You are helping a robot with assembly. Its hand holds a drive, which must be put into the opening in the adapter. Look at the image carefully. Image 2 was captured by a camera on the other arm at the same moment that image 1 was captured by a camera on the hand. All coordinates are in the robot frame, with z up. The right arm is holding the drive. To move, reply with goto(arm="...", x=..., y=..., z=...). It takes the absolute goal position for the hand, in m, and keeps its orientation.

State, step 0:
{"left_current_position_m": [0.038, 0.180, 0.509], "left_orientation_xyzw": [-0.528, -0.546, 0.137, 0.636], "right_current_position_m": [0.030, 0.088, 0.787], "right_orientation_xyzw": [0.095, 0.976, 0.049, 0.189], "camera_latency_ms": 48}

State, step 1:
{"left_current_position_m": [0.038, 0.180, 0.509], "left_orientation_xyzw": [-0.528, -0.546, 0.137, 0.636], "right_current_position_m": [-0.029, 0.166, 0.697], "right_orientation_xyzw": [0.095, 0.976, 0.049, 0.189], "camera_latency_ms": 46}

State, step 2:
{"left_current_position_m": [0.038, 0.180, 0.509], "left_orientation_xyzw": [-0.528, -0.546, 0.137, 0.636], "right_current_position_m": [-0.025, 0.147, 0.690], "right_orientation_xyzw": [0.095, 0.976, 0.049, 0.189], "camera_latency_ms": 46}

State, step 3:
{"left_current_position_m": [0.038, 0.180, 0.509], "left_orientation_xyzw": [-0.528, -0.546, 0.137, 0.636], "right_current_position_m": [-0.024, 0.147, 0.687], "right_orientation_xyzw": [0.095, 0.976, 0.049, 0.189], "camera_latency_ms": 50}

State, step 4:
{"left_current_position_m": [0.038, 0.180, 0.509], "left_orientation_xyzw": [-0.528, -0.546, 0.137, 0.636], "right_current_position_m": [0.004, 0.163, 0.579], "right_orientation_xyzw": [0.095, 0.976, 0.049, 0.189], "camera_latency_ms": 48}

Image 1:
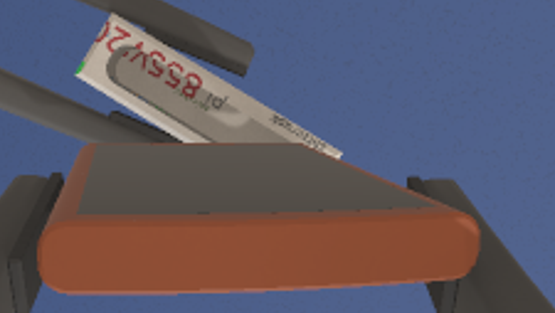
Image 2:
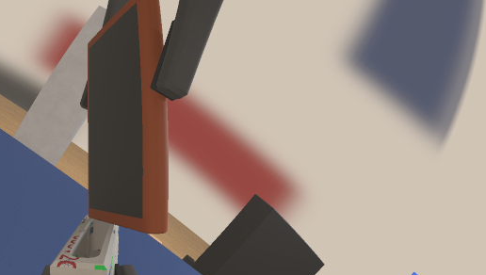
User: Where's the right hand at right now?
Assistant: [0.004, 0.163, 0.579]
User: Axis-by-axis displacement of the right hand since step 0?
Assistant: [-0.026, 0.075, -0.208]
